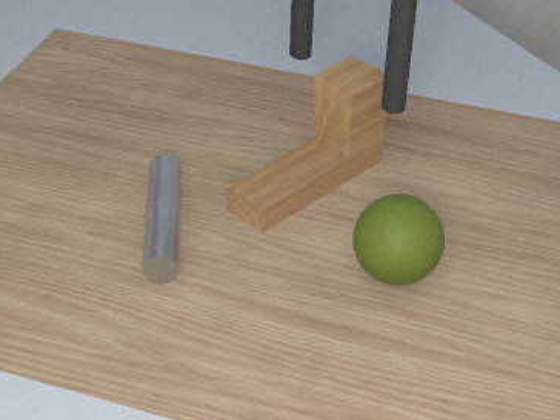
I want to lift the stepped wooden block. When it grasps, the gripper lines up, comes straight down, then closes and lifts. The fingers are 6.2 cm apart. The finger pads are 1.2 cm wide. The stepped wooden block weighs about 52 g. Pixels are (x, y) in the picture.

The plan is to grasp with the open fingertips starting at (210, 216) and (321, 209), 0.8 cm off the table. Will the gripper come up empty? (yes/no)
yes
